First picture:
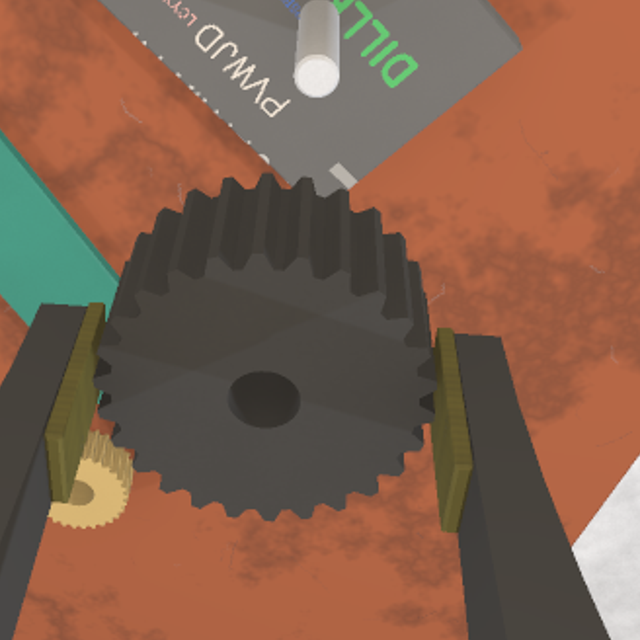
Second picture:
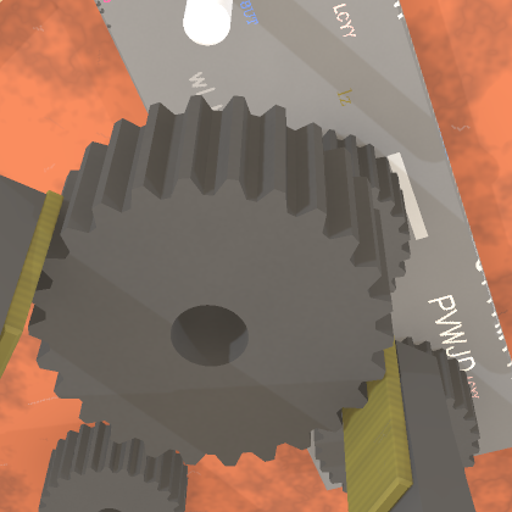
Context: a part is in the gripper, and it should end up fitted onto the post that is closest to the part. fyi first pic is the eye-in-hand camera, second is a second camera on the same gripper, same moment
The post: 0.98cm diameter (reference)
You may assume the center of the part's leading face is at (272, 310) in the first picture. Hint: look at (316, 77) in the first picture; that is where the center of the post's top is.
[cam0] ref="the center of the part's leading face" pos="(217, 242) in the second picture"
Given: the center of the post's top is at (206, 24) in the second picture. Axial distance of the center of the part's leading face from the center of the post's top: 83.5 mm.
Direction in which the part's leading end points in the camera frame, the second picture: [0.05, -0.59, 0.80]
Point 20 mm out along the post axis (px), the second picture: (200, 66)
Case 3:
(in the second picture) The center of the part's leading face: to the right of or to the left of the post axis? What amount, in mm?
Right, 6.2 mm
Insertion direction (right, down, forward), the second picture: [0.05, -0.59, 0.80]
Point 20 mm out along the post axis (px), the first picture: (314, 116)
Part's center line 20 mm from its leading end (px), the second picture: (210, 327)
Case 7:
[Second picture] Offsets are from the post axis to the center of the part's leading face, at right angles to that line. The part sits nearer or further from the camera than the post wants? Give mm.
Nearer, 2.4 mm.
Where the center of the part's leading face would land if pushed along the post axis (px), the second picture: (237, 17)
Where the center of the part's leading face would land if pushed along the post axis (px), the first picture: (292, 94)
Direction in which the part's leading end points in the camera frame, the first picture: [0.05, -0.59, 0.80]
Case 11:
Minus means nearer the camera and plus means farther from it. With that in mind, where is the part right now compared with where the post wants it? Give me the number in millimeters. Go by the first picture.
+4.3 mm
